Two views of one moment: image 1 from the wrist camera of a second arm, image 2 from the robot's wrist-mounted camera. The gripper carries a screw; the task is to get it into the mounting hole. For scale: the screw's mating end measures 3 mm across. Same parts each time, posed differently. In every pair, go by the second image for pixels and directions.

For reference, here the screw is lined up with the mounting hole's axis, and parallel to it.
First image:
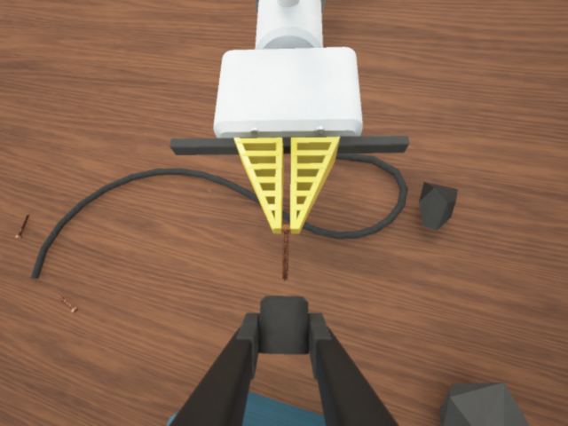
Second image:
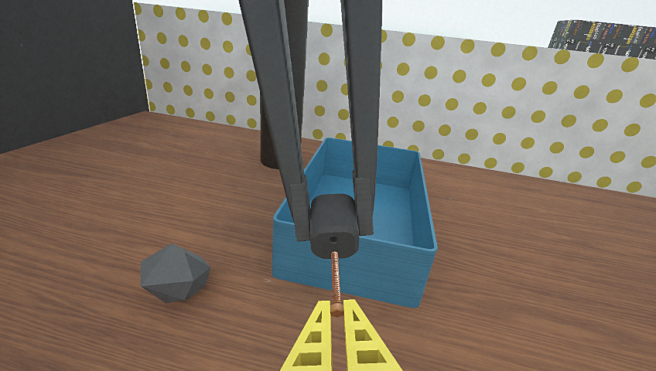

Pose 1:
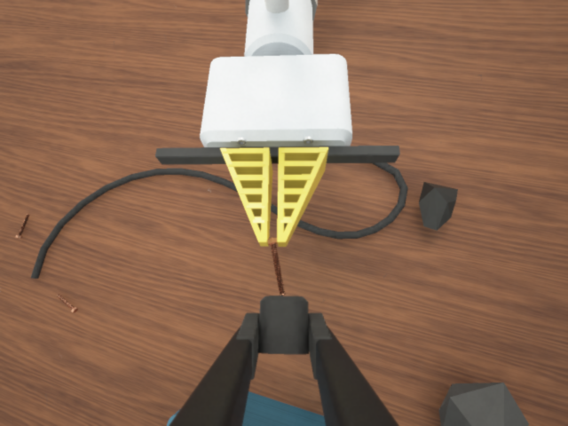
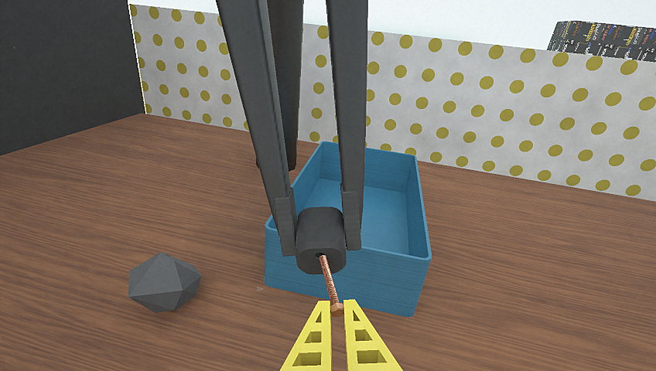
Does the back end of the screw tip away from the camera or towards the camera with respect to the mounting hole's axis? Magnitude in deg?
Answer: 4° towards
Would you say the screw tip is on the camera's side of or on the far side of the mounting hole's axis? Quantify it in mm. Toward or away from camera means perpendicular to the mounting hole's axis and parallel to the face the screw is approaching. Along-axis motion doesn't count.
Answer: 0 mm
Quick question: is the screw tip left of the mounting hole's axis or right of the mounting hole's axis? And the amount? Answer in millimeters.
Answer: 1 mm right
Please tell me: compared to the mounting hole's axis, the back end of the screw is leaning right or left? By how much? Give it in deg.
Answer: 11° right
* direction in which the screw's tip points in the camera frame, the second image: [-0.21, -0.56, 0.80]

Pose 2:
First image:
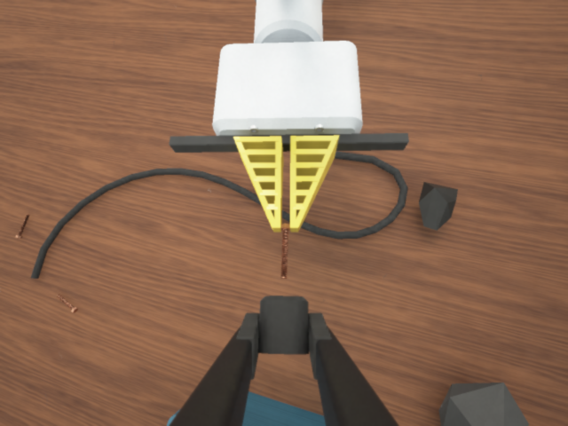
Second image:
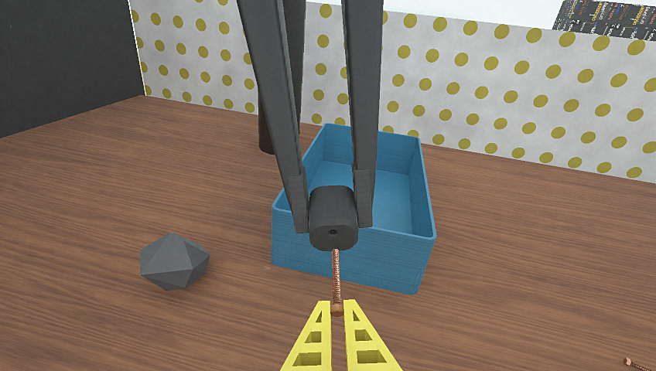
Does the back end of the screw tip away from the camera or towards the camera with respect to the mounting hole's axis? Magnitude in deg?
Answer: 2° away
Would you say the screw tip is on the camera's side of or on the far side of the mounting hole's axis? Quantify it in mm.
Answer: 1 mm to the far side
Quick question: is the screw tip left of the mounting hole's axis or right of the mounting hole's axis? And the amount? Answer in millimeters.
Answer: 1 mm right
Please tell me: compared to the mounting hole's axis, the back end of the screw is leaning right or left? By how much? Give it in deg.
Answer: 1° left
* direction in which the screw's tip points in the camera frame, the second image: [-0.01, -0.68, 0.73]

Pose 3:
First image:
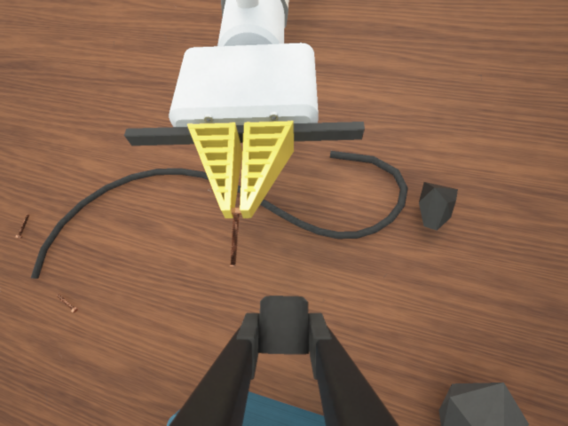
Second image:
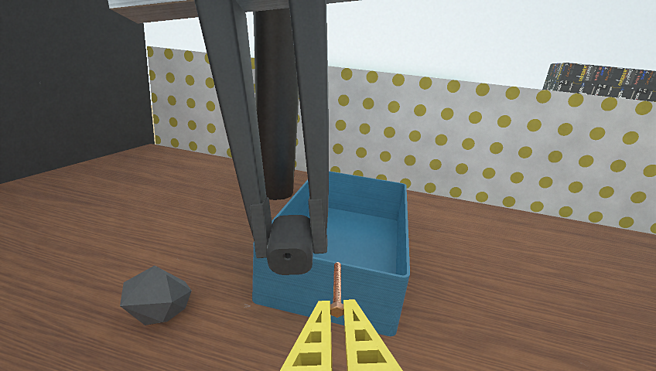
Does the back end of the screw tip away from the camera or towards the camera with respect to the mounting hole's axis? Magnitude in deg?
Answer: 9° towards
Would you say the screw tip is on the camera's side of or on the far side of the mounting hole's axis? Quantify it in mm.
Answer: 9 mm to the camera's side
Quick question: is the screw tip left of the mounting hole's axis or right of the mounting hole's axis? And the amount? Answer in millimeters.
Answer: 22 mm right
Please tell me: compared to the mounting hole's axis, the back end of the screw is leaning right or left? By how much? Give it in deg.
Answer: 3° left
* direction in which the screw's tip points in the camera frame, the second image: [0.04, -0.40, 0.92]

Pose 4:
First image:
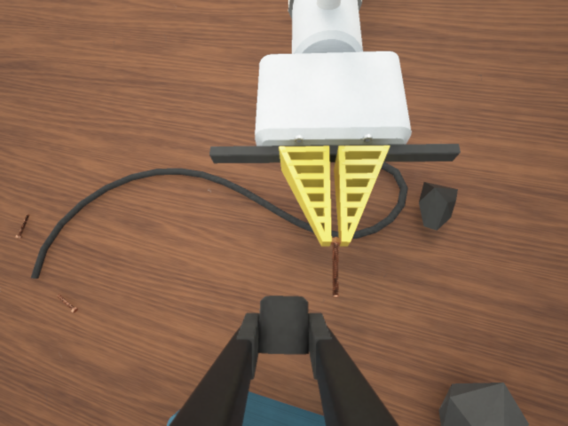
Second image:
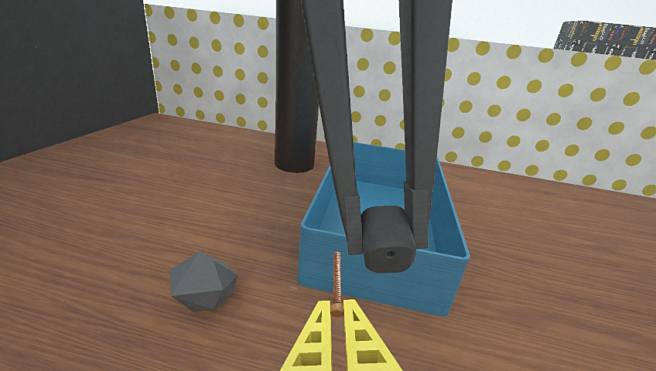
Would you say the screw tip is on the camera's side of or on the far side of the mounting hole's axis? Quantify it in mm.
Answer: 5 mm to the camera's side
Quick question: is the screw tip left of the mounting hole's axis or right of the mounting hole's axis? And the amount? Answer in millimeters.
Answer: 22 mm left
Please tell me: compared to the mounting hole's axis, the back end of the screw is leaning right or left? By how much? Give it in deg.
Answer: 2° left
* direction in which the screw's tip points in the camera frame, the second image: [0.02, -0.62, 0.78]

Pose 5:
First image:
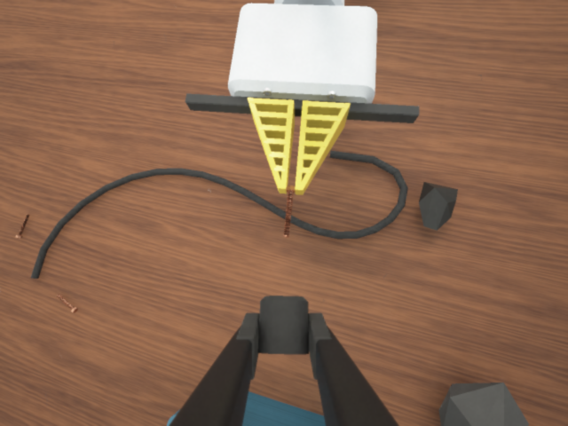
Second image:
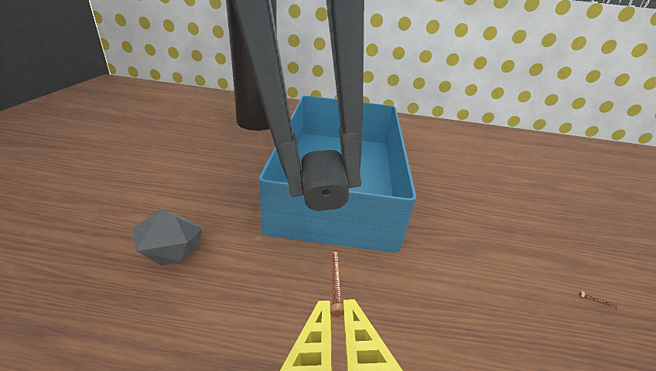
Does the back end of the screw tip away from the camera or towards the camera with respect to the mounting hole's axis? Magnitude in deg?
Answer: 8° towards
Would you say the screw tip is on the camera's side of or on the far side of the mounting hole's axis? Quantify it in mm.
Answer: 5 mm to the far side
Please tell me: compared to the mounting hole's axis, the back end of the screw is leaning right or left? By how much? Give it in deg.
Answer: 5° left
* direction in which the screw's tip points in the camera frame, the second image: [-0.02, -0.62, 0.78]
